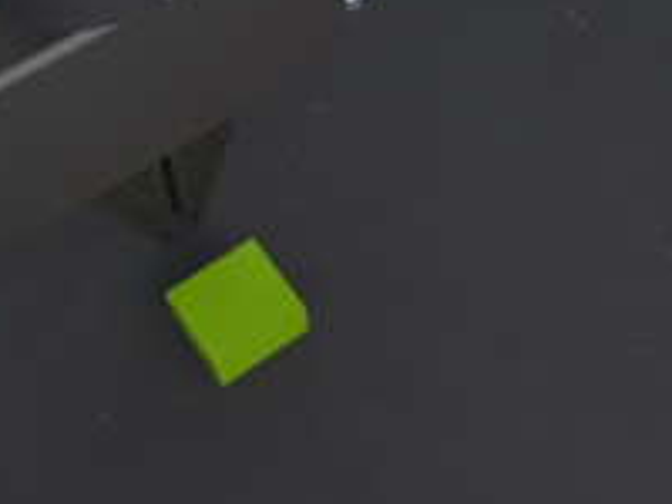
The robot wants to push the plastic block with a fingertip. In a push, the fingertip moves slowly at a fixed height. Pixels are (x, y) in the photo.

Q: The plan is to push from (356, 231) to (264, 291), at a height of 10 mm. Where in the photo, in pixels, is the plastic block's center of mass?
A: (237, 311)

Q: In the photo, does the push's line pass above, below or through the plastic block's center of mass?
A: Through it

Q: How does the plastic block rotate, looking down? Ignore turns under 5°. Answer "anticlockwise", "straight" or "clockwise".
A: straight
